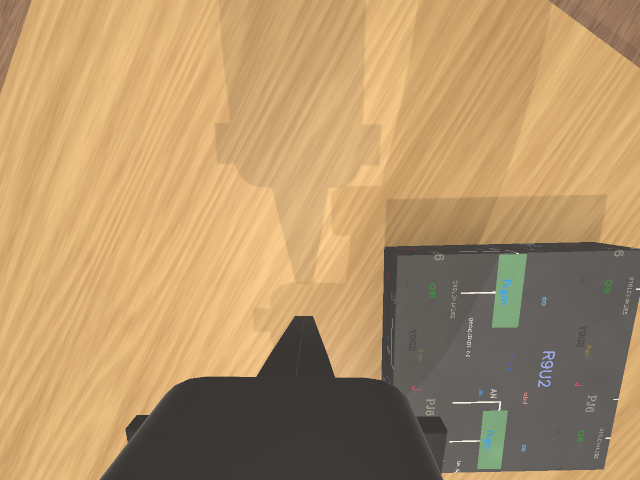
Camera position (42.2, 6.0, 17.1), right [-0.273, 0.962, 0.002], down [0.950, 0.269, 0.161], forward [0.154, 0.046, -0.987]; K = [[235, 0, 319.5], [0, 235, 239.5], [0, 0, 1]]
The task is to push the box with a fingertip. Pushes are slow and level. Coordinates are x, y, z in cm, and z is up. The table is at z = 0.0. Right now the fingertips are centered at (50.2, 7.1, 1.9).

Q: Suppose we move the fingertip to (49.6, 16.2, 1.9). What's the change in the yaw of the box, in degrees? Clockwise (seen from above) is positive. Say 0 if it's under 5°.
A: 0

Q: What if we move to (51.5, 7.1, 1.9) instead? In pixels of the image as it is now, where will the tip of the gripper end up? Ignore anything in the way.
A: (299, 335)

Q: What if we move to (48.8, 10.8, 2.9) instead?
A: (363, 320)

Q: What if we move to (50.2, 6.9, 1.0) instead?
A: (302, 312)
